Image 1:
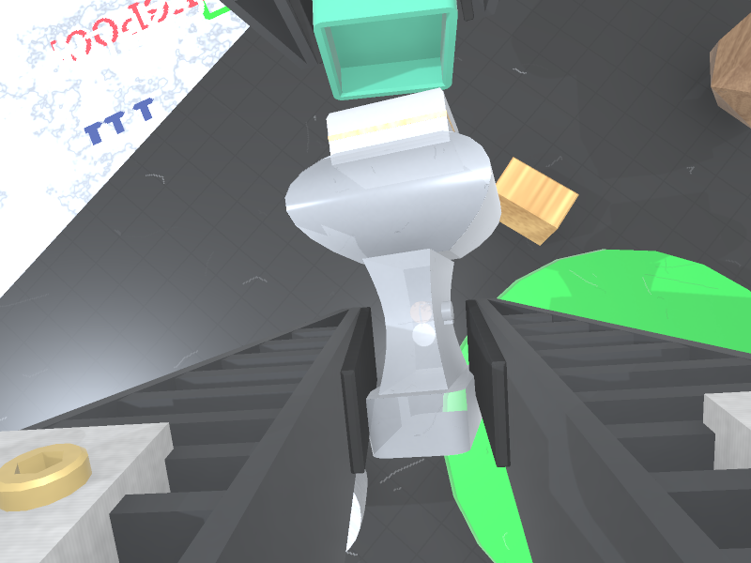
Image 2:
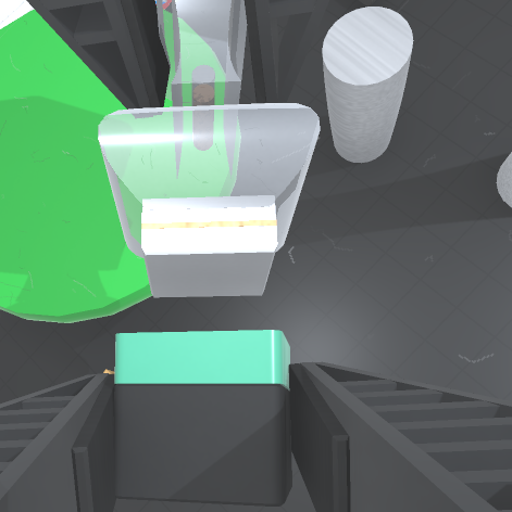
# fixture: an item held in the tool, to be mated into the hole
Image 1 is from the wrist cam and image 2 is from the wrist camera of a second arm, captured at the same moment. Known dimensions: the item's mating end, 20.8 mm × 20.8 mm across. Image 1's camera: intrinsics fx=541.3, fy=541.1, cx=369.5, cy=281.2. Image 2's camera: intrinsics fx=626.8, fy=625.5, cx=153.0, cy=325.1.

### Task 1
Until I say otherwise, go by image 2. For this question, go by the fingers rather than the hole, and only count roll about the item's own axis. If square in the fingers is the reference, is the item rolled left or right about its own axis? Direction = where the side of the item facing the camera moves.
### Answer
Right
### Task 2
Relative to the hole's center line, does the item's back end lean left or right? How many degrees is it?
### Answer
1° left
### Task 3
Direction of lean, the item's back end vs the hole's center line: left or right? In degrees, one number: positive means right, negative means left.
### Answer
-1
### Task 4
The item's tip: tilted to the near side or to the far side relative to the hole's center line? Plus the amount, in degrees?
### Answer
9° to the near side
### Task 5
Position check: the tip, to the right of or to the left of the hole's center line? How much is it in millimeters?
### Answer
0.1 mm left
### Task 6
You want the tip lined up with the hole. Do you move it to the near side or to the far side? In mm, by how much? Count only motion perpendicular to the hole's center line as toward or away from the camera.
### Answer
2.4 mm to the near side
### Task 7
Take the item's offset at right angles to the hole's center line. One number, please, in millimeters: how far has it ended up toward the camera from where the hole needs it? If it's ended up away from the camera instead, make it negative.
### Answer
-2.4 mm
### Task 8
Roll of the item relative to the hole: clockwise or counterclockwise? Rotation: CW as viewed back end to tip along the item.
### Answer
Counterclockwise
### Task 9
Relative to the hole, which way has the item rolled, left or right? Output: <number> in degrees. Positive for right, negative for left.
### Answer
+11
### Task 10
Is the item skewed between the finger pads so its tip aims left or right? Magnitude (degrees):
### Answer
3° right
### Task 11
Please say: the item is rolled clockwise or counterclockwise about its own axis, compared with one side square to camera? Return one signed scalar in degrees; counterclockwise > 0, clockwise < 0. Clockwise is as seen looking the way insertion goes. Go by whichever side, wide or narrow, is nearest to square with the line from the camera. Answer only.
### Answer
+1
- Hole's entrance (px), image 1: (388, 59)
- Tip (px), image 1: (396, 119)
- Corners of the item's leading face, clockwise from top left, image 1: (329, 113), (439, 87), (454, 124), (361, 144)
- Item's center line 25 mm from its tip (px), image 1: (412, 249)
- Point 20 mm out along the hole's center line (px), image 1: (395, 157)
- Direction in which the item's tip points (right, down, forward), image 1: [-0.12, -0.99, 0.07]
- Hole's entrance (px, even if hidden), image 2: (208, 341)
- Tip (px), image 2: (208, 276)
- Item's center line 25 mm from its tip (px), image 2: (205, 147)
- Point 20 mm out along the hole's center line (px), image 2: (209, 222)
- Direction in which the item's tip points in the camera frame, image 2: [0.00, 0.96, -0.29]
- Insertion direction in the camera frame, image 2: [-0.01, 0.99, -0.14]
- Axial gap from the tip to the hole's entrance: 11.2 mm
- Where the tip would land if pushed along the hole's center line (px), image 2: (208, 342)
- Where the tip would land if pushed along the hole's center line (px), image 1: (392, 66)
